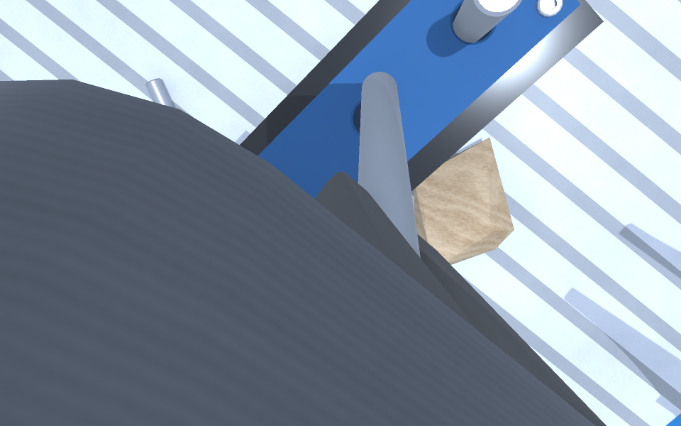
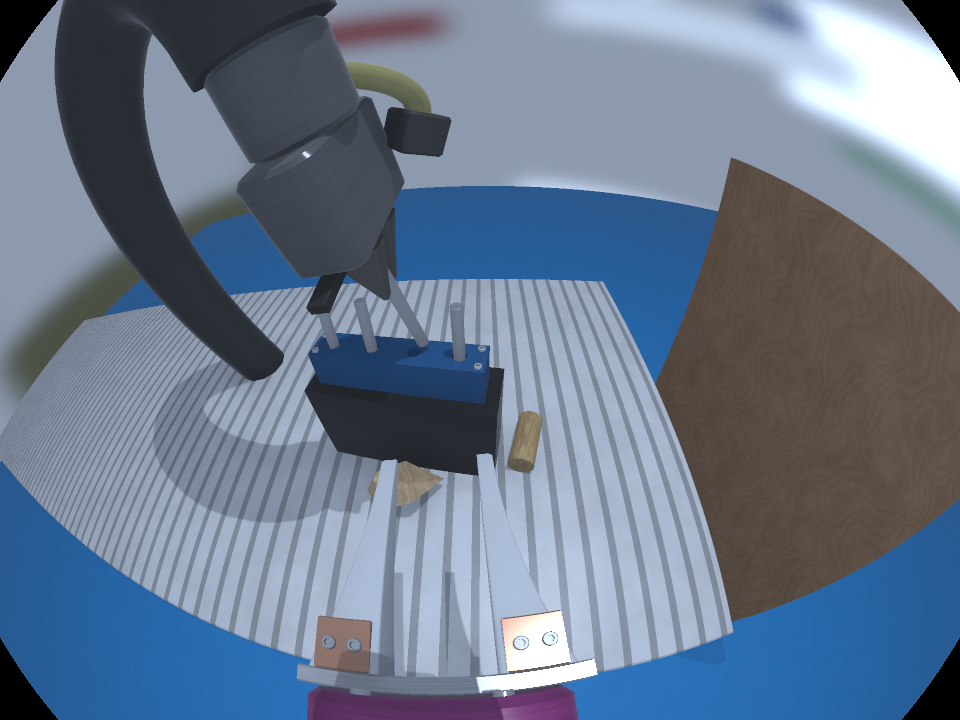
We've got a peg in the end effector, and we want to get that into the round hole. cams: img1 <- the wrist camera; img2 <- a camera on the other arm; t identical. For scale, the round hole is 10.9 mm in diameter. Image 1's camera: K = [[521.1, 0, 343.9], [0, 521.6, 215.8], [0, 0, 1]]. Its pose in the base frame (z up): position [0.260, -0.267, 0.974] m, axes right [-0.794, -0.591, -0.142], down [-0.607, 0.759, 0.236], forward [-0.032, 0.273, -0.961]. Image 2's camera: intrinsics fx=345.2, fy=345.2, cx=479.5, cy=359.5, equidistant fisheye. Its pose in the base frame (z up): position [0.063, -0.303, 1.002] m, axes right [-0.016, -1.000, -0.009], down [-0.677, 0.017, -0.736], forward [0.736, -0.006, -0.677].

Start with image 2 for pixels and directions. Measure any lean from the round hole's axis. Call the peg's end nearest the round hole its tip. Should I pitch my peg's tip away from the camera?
No.

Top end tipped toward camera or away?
toward

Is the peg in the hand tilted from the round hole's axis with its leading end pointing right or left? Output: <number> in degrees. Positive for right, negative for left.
14

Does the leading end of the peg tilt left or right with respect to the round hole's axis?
Right

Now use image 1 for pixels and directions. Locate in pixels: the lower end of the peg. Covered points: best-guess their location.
[379, 88]

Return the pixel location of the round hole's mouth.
[371, 118]

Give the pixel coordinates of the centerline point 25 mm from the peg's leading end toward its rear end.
[381, 124]

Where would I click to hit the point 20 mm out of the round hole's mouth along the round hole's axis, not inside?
[364, 123]

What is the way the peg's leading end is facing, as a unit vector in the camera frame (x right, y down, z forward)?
[0.04, -0.53, 0.85]

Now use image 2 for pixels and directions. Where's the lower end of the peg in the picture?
[423, 342]

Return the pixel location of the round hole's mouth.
[413, 351]

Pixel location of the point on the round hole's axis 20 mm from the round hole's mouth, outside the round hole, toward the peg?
[410, 331]

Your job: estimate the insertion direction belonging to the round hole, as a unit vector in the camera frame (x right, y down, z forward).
[0.01, 0.74, 0.68]

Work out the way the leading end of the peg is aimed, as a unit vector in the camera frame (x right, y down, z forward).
[0.20, 0.51, 0.83]

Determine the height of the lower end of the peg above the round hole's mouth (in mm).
6.6

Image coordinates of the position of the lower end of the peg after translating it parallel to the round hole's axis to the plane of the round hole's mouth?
[424, 349]

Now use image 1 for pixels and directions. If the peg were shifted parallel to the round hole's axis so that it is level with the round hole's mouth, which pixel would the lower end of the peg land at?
[381, 88]

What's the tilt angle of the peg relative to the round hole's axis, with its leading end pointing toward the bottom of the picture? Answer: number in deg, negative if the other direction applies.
-18
